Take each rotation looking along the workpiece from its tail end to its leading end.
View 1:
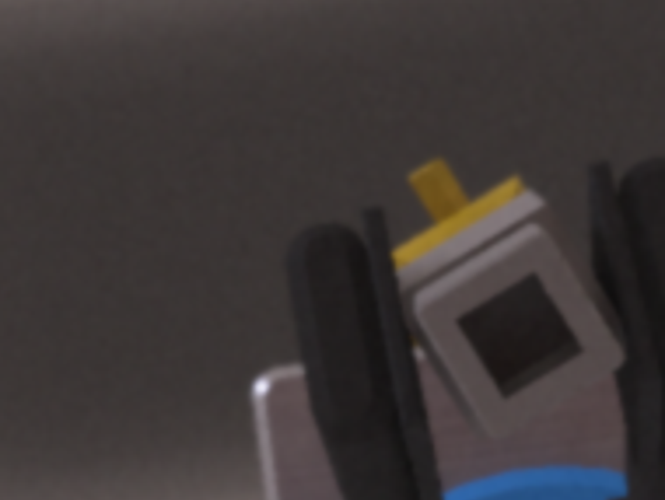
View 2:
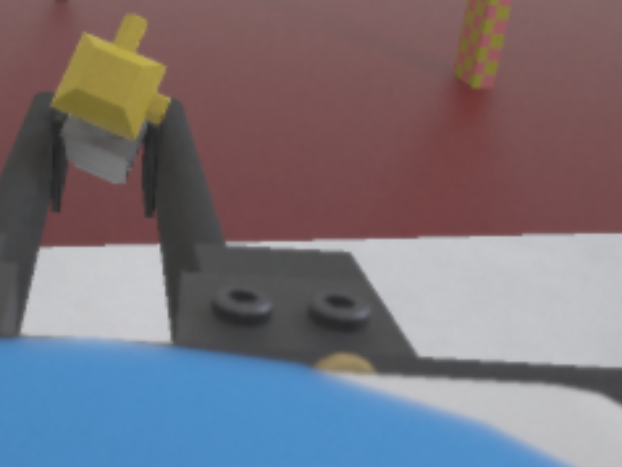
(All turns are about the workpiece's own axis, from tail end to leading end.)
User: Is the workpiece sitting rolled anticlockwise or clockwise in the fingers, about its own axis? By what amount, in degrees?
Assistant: Clockwise, 20 deg
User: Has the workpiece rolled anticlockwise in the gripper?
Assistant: No
